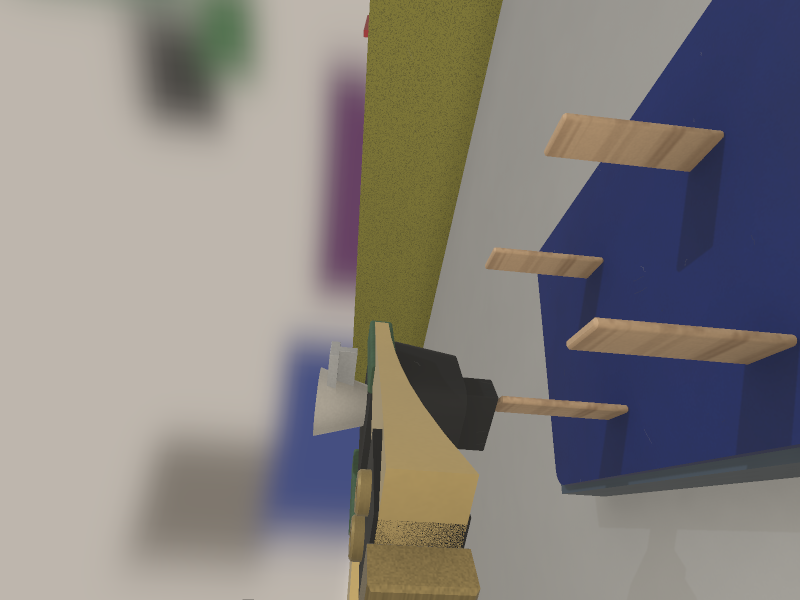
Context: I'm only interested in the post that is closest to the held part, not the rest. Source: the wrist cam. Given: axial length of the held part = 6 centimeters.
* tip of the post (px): (495, 403)
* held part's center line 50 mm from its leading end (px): (347, 403)
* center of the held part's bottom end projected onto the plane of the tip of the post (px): (497, 416)
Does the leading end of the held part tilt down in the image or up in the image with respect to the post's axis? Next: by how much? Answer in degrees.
down, 1 deg
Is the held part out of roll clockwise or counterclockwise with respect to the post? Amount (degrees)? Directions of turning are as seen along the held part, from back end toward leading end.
counterclockwise, 39 deg
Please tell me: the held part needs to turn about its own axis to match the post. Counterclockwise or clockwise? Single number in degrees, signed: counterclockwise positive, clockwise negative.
-39
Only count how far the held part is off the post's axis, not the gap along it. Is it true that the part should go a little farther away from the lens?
Yes
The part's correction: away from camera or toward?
Away from the camera.
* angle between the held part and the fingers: 90 deg
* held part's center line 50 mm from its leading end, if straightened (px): (346, 405)
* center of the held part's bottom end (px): (487, 415)
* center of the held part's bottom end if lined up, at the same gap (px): (485, 402)
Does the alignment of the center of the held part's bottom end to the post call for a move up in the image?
yes
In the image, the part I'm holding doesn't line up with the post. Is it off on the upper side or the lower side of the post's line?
lower
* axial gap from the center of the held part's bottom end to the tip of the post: 3.6 mm
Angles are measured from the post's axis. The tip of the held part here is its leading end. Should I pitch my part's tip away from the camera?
No.
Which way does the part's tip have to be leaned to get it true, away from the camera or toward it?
Toward
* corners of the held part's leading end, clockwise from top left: (491, 378), (499, 397), (483, 452), (477, 431)
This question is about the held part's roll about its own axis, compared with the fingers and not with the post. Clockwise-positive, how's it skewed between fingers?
+5°
